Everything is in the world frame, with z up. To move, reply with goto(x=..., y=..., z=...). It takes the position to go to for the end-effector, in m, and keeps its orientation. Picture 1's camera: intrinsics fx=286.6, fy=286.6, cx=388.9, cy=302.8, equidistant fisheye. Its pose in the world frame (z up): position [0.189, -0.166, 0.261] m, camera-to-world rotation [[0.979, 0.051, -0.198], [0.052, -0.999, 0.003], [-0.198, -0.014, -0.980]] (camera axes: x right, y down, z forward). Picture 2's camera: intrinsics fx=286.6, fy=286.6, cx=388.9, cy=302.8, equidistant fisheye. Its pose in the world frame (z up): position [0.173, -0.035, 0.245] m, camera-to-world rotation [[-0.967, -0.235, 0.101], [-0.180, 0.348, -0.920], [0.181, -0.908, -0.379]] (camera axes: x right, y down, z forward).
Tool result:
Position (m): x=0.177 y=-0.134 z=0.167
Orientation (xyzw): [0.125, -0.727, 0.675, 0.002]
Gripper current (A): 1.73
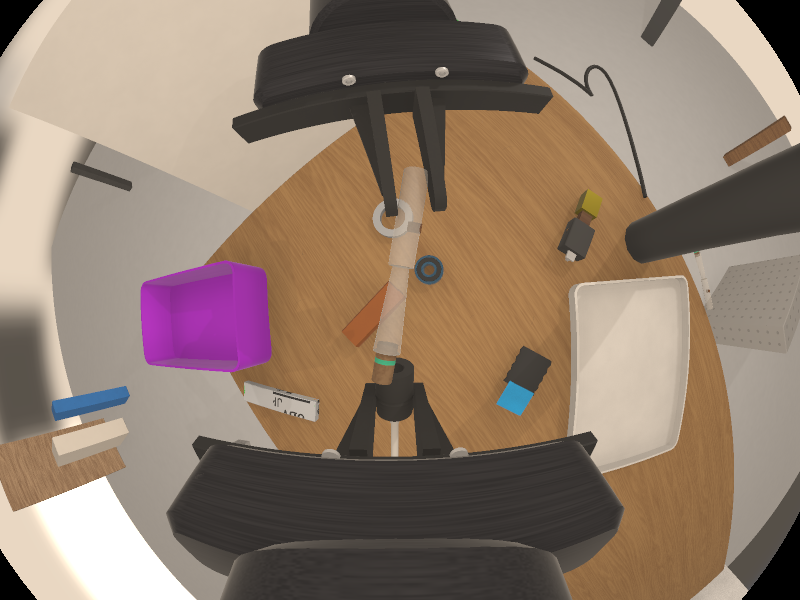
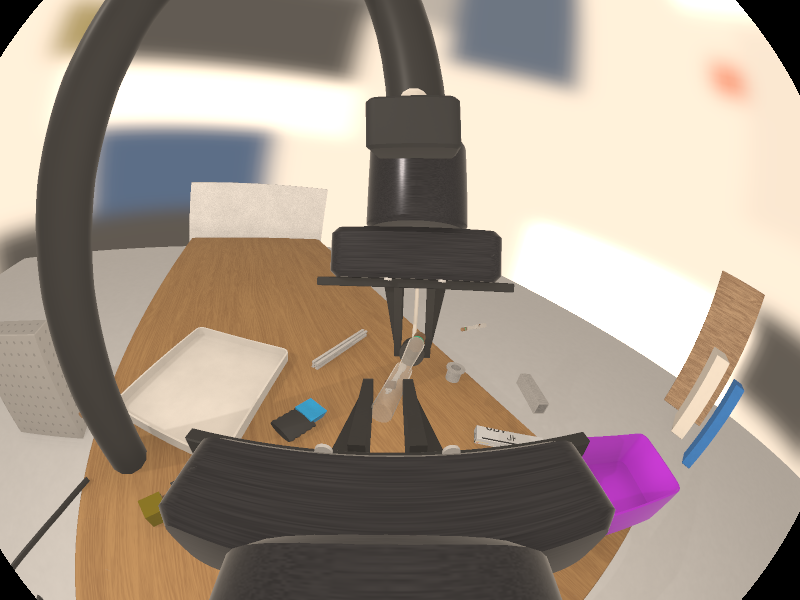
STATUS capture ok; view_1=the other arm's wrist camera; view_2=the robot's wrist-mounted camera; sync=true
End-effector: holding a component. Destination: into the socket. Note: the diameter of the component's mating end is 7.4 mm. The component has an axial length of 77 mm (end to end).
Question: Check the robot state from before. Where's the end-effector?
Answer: x=0.177 y=-0.134 z=0.167

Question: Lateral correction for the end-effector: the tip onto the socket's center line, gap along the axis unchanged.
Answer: goto(x=0.179, y=-0.130, z=0.156)

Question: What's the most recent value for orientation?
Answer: [0.125, -0.727, 0.675, 0.002]
